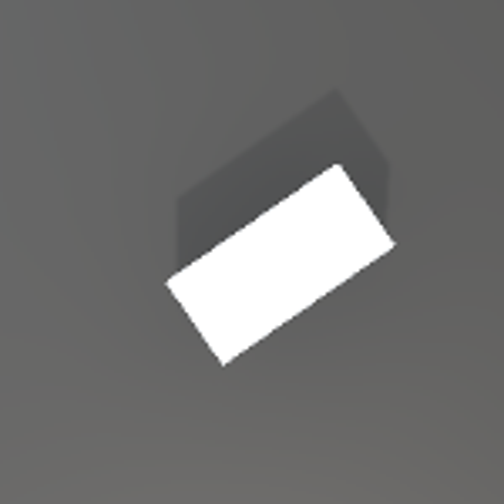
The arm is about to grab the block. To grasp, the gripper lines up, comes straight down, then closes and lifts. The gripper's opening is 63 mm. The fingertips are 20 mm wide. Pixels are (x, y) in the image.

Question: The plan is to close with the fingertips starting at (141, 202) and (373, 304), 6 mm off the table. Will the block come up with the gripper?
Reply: Yes
